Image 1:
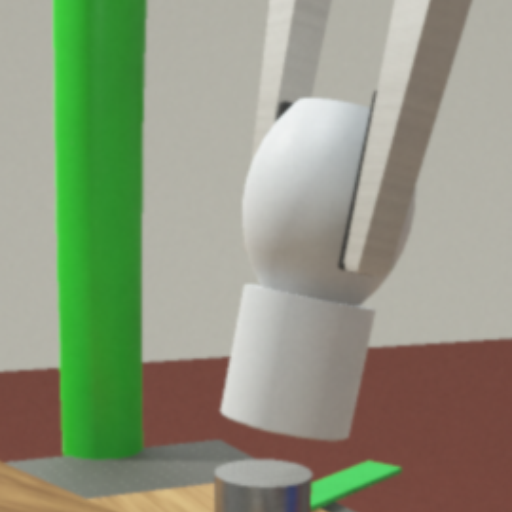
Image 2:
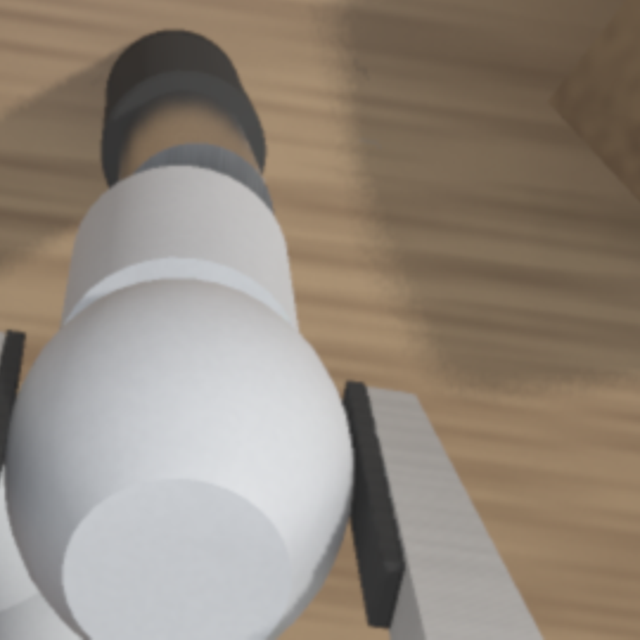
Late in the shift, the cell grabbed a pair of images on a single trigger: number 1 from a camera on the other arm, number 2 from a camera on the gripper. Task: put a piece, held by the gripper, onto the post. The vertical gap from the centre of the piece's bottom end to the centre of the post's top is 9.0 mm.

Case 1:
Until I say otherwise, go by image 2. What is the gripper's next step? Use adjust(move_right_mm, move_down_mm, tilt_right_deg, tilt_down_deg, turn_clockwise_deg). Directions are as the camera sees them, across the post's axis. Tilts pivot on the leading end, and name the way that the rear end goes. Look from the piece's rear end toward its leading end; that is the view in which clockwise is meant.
adjust(2.1, -2.8, 2, -11, 0)
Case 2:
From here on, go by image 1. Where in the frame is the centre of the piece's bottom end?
x=284, y=424
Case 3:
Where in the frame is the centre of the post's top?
x=263, y=472
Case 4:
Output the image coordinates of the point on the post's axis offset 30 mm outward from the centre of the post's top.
x=267, y=304
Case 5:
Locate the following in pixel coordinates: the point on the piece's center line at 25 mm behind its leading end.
x=313, y=283
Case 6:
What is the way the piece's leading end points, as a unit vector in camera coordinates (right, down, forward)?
[-0.19, 0.96, 0.22]
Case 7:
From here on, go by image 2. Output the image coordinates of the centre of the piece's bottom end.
x=179, y=265
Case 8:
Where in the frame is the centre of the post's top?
x=195, y=220
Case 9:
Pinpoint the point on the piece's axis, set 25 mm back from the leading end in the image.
x=178, y=383
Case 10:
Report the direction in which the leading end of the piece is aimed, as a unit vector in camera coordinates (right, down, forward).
[0.03, -0.31, 0.95]
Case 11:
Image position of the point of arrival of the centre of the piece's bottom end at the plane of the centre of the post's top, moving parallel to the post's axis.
x=176, y=244
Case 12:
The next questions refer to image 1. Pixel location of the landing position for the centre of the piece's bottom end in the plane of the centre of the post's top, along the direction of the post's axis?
x=283, y=473
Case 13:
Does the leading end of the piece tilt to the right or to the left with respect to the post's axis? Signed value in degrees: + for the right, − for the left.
-10
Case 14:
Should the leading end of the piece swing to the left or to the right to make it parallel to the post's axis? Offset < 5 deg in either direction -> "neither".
right
